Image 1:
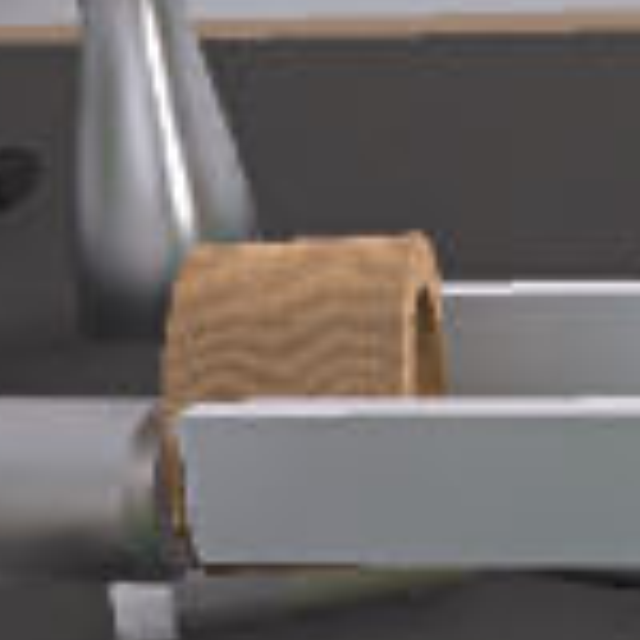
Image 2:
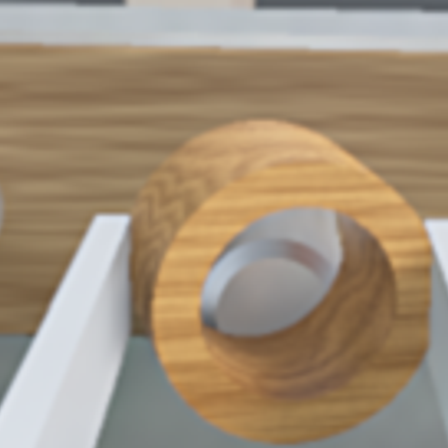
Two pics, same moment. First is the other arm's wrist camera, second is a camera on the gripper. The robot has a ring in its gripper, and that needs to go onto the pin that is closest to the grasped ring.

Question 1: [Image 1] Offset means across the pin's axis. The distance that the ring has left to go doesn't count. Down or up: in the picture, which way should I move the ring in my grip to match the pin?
down
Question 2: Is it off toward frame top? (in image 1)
Yes
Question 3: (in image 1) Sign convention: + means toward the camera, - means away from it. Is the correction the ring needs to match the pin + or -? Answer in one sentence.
The correction is -.
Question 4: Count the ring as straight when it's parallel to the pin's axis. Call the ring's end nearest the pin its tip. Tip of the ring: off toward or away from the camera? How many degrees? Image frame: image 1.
Toward, 14°
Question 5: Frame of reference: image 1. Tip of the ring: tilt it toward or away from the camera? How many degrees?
Away, 14°
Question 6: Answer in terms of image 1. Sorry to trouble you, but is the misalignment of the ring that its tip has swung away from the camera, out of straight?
No
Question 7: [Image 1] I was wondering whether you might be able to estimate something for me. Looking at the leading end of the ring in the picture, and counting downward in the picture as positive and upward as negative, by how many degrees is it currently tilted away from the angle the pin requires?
+3°
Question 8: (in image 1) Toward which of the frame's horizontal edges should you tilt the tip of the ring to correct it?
Toward the top edge
